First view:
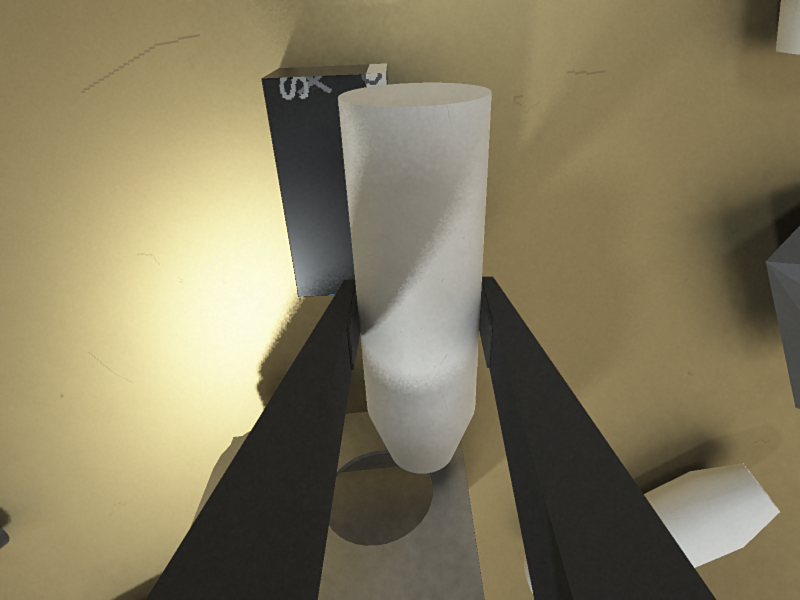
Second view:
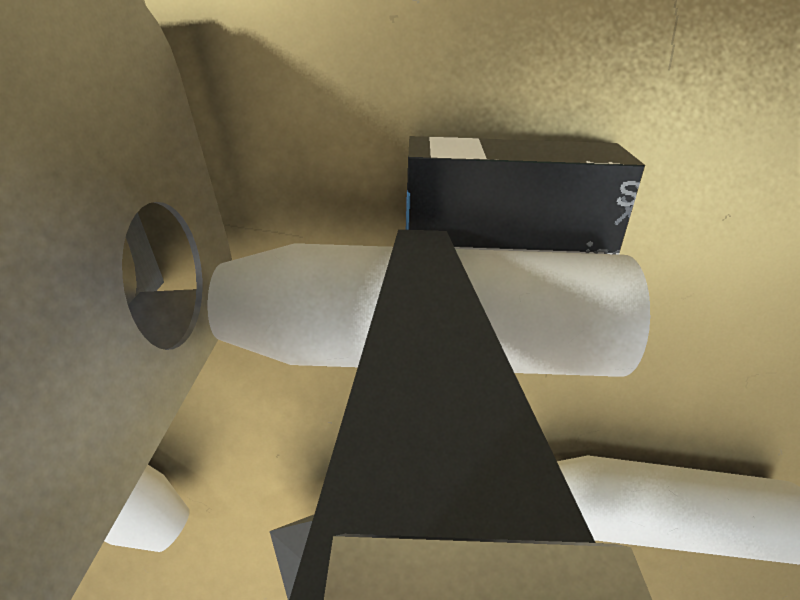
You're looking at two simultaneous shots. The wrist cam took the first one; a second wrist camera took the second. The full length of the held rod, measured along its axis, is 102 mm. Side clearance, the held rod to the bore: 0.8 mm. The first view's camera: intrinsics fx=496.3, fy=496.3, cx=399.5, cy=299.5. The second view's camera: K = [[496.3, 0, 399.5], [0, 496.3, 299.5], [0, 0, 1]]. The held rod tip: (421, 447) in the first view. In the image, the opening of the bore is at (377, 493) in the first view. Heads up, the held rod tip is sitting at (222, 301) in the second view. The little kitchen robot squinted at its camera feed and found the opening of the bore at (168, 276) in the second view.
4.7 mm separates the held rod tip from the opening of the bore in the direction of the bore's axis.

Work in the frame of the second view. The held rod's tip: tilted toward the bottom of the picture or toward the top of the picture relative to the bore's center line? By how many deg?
4.9° up
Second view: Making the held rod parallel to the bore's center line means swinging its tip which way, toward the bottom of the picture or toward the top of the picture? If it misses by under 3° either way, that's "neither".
Down
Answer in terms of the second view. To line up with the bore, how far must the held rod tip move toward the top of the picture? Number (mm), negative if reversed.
6.6
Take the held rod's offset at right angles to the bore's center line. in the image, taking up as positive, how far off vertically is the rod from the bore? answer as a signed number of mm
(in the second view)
-6.6 mm
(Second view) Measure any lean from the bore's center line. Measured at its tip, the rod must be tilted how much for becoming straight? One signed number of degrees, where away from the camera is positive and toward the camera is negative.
+3.5°
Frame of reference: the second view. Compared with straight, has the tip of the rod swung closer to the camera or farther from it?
closer
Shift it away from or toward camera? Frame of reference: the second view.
Toward
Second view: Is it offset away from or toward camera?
Away
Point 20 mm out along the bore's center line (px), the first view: (365, 446)
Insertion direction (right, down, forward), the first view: [0.14, 0.85, 0.51]
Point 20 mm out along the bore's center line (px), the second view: (255, 271)
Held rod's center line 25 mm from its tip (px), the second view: (320, 304)
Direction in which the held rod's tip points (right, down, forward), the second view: [-1.00, -0.03, 0.00]
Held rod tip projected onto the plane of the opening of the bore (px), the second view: (204, 302)
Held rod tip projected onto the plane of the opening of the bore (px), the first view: (423, 458)
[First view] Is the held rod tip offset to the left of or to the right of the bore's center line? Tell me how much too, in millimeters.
15.8 mm right
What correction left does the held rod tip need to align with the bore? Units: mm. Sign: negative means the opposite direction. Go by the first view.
15.8
